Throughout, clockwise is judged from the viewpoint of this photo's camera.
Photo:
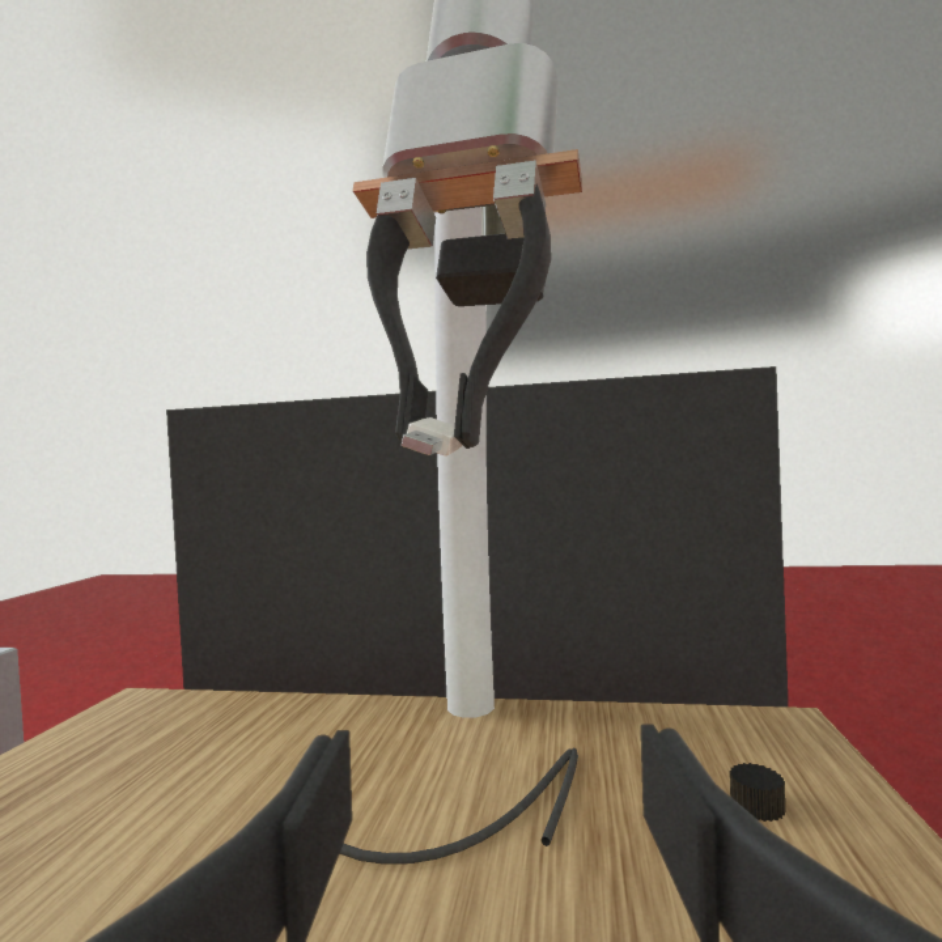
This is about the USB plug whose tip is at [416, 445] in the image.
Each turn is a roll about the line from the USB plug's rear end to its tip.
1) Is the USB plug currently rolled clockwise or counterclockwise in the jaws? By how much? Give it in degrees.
18 deg clockwise
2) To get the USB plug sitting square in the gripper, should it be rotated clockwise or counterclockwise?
Counterclockwise
